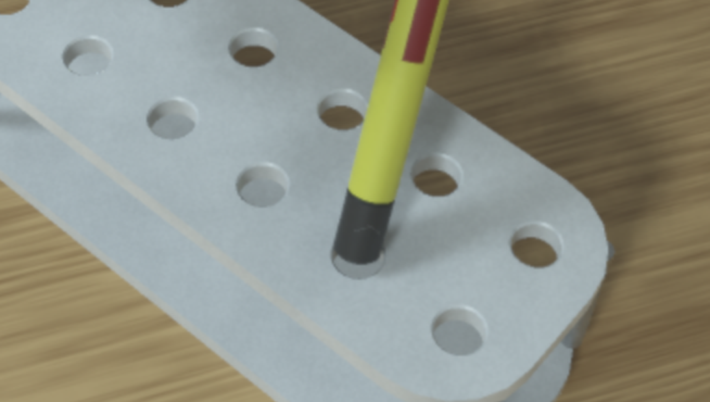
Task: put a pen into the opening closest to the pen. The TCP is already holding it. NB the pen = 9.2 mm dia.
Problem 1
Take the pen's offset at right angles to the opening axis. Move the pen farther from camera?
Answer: Yes

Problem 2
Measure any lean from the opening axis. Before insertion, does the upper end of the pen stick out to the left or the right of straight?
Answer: right

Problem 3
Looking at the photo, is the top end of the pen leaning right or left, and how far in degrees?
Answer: Right, 9°

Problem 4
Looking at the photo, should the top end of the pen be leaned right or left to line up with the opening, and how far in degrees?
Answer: Left, 9°

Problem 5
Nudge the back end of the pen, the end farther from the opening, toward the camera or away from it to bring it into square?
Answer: Toward the camera

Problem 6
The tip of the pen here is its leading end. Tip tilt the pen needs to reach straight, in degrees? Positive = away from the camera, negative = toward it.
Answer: +30°

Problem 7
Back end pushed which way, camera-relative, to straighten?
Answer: Toward the camera.
